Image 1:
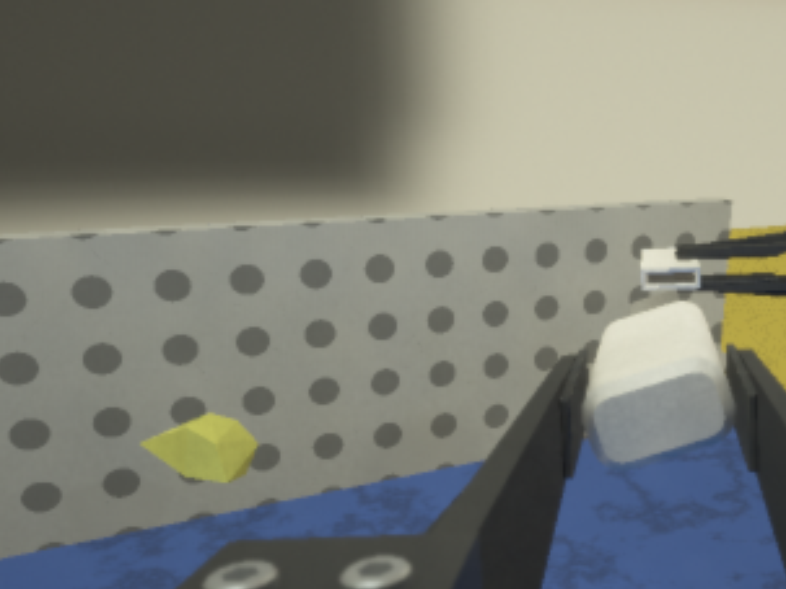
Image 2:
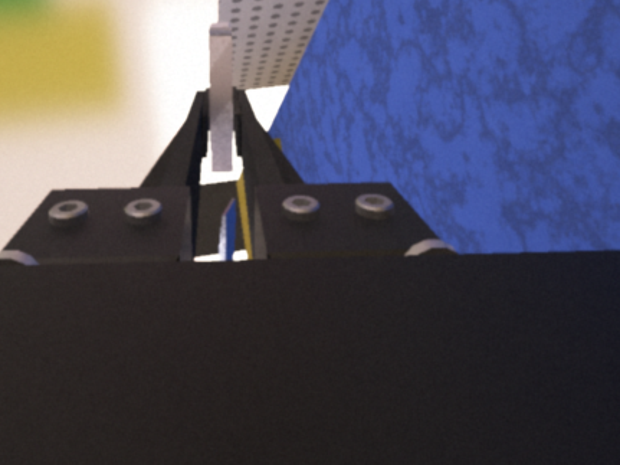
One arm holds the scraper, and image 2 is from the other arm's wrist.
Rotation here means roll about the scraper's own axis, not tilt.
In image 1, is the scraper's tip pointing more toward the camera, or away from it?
away
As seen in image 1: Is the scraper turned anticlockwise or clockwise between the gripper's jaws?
anticlockwise
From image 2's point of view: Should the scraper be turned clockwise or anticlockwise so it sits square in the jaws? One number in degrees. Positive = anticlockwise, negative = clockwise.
+16
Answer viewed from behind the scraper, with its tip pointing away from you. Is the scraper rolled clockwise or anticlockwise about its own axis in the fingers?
anticlockwise
